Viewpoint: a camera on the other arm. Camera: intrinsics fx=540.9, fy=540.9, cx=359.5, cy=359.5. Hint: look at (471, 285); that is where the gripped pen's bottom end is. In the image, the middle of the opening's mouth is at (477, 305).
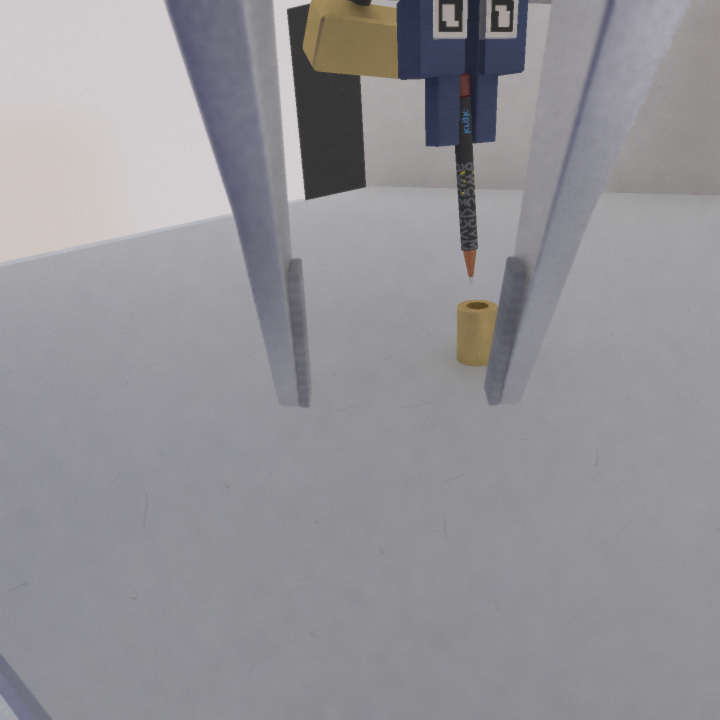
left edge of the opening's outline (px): (466, 305)
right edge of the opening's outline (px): (488, 305)
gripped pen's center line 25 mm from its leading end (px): (468, 238)
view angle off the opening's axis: 71.3°
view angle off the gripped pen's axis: 74.4°
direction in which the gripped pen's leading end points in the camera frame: [0.13, 0.92, 0.38]
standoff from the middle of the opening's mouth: 3.5 mm
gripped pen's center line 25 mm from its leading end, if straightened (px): (472, 238)
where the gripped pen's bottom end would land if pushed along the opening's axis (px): (471, 291)
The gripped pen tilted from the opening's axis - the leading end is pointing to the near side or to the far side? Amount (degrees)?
0.9° to the near side
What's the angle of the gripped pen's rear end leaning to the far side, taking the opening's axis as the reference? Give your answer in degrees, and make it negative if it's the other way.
0.9
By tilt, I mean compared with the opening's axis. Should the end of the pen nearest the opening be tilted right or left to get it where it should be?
left
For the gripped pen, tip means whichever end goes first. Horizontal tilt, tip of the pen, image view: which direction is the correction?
Left
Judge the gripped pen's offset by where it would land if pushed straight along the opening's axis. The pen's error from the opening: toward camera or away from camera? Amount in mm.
Away from camera, 23.3 mm.
